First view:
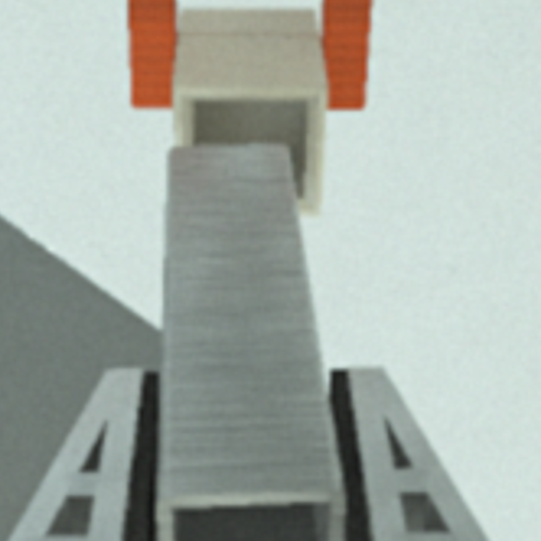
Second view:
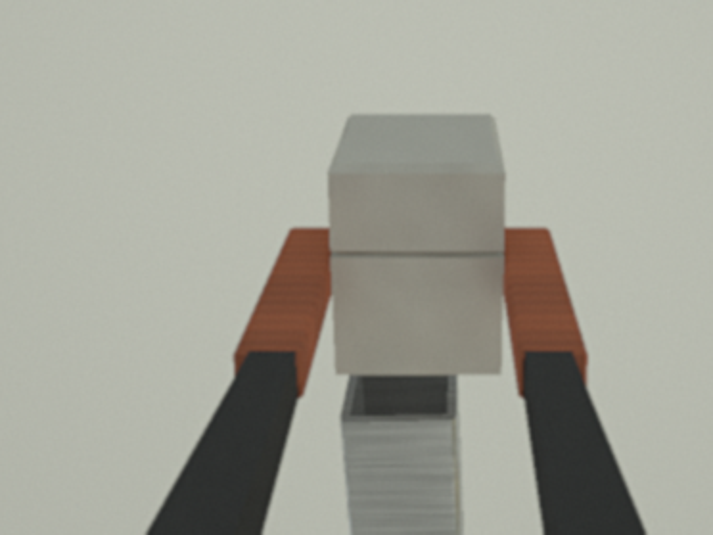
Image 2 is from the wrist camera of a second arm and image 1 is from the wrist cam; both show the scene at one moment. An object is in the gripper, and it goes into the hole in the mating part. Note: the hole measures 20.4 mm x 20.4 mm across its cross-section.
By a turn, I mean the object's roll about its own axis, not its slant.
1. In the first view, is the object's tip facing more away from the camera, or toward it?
away
